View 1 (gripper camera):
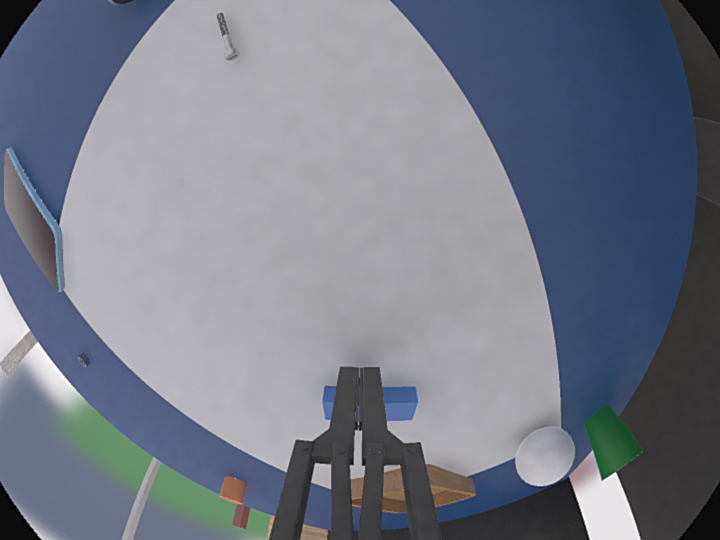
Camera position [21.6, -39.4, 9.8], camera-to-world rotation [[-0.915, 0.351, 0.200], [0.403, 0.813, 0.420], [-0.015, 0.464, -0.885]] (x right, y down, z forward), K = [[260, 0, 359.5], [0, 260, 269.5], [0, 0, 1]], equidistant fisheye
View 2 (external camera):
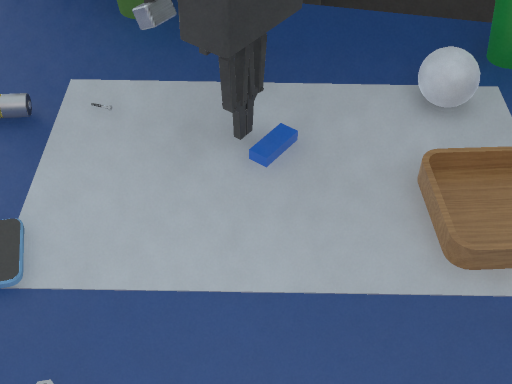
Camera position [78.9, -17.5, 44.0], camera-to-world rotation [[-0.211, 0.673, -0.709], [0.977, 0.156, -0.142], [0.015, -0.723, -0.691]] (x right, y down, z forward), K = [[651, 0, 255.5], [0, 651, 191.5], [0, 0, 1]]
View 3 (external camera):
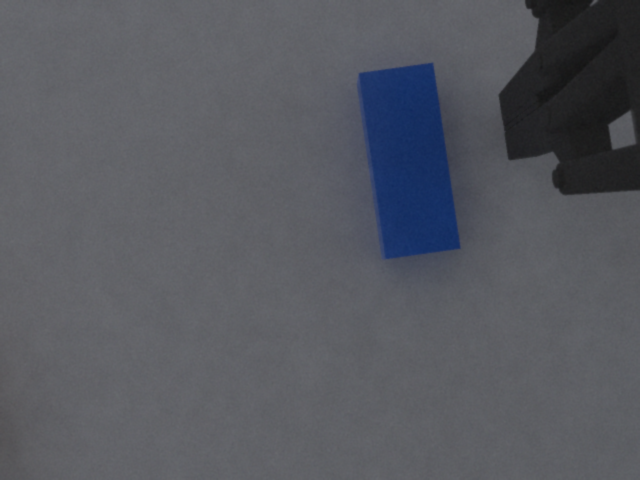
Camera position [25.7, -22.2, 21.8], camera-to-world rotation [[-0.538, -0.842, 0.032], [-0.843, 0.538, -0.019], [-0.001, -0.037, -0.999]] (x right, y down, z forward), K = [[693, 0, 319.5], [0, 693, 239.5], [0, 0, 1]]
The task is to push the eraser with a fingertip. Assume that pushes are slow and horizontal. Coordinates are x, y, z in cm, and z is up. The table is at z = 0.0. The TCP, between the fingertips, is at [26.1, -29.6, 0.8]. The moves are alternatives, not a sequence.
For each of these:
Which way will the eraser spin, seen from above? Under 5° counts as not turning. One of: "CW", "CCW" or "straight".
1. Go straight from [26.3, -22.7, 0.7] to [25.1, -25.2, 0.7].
CCW
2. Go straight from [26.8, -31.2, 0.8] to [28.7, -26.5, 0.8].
CCW
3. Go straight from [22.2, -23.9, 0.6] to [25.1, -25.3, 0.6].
straight
